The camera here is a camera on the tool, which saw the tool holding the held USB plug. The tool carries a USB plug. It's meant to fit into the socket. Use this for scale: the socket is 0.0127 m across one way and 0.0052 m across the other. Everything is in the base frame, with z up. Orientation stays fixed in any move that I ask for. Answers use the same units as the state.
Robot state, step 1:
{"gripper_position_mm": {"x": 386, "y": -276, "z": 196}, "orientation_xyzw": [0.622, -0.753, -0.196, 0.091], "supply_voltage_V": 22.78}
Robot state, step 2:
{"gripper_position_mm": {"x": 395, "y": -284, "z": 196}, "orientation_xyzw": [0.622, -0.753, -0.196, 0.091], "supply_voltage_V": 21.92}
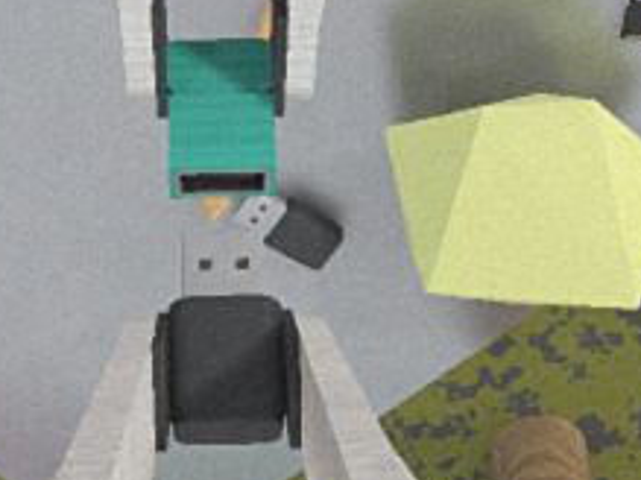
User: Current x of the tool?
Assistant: 395
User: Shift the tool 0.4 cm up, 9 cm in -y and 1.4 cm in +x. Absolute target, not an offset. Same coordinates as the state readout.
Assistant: {"x": 409, "y": -374, "z": 200}
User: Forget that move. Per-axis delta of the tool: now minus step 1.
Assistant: {"x": 9, "y": -8, "z": 0}
